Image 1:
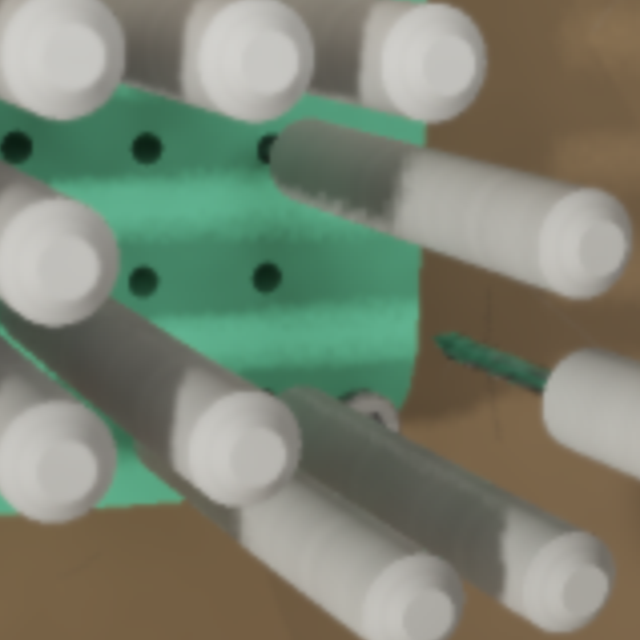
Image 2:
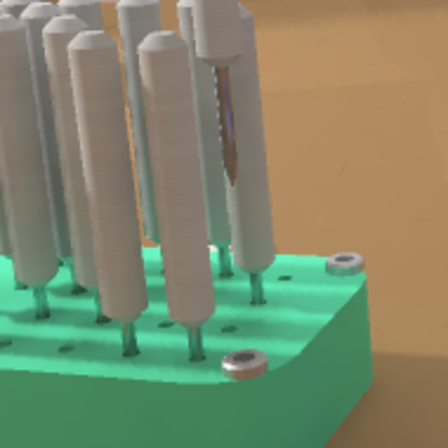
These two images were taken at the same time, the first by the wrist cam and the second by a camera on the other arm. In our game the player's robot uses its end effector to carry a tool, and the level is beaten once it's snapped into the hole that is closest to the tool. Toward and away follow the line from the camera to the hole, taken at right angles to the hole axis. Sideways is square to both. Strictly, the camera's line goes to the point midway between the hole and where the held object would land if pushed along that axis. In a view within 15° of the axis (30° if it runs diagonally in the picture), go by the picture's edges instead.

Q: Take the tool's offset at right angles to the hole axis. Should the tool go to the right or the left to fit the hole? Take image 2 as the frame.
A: It should go to the left.

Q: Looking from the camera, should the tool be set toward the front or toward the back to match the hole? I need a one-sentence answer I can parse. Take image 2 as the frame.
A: It should be set toward the back.

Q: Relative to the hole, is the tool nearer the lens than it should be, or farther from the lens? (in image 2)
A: Nearer

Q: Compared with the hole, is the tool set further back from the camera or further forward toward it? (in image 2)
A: Further forward
